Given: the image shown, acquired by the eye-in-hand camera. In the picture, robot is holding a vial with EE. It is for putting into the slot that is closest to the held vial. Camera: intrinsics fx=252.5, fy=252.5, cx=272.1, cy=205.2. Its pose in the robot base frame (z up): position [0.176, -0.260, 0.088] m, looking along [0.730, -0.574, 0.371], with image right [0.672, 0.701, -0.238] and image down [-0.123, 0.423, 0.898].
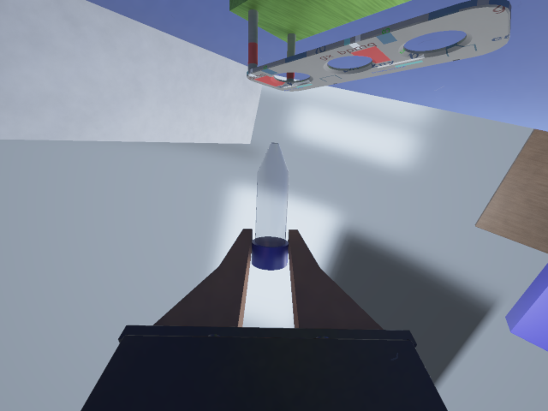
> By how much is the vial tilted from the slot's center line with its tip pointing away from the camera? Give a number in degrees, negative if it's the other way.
1
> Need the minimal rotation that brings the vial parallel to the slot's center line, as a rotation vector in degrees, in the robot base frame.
[0, 1, 0]
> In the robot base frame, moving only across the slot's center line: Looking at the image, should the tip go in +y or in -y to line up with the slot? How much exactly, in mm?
+y, 4.1 mm
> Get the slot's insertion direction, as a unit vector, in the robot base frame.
[0.00, -0.29, -0.96]
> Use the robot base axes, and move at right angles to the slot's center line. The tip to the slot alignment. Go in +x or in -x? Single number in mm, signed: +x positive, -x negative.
7.9
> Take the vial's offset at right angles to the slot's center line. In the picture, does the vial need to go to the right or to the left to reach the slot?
It needs to go to the right.
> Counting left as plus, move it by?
-8.4 mm
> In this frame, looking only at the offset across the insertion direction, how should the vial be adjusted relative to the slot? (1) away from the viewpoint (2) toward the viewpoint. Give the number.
1
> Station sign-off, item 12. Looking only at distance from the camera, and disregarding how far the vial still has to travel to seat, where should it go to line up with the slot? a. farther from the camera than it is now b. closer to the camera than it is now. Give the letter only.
a
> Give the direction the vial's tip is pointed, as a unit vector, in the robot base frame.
[0.03, -0.29, -0.96]
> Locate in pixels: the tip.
(274, 143)
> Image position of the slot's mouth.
(291, 79)
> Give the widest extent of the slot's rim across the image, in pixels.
37 px
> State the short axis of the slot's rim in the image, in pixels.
11 px
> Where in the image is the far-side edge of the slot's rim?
(291, 84)
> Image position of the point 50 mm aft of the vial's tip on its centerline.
(270, 230)
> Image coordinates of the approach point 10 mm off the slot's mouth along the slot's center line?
(291, 99)
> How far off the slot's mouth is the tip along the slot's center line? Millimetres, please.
33.9 mm
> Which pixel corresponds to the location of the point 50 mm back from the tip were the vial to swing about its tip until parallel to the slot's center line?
(272, 229)
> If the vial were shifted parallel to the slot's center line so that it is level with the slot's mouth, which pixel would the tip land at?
(276, 77)
